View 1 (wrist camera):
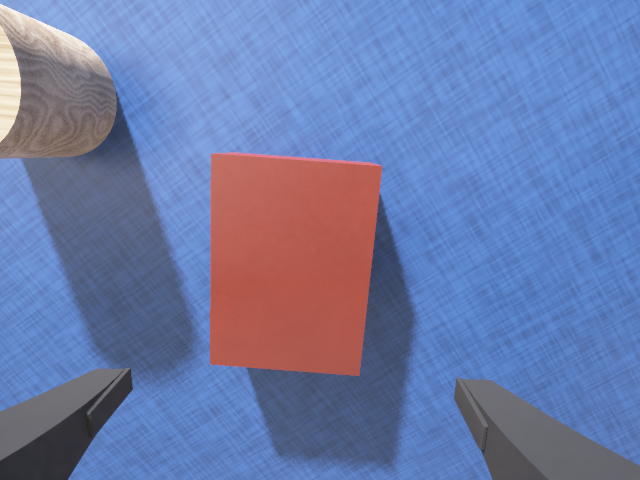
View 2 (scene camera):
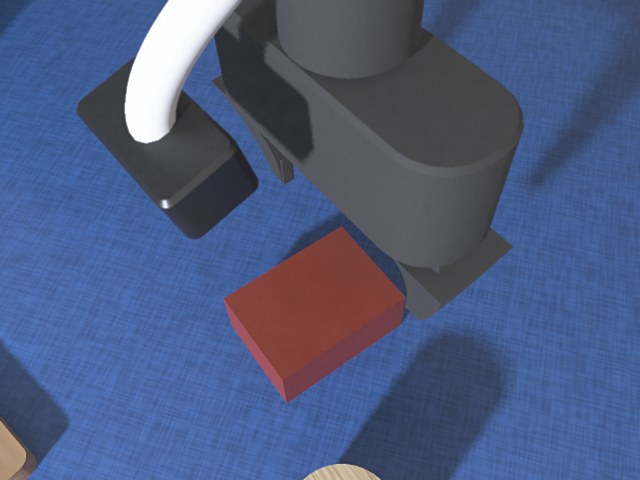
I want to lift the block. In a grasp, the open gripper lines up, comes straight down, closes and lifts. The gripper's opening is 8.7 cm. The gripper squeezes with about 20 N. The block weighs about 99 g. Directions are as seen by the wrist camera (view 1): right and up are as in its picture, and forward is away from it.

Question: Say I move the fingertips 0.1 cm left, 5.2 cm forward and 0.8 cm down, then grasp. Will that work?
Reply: No

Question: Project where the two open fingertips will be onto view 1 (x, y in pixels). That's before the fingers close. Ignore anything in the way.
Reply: (192, 350) and (405, 356)

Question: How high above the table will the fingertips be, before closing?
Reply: 0.8 cm

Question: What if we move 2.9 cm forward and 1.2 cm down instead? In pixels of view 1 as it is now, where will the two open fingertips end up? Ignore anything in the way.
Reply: (174, 381) and (424, 388)

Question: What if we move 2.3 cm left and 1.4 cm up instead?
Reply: (47, 325) and (368, 334)

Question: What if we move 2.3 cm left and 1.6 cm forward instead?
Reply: (83, 359) and (361, 367)

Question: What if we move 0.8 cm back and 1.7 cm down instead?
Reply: (116, 457) and (465, 468)

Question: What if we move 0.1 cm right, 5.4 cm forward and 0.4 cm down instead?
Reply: (200, 340) and (411, 346)

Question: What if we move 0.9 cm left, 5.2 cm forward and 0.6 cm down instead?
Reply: (172, 345) and (385, 351)
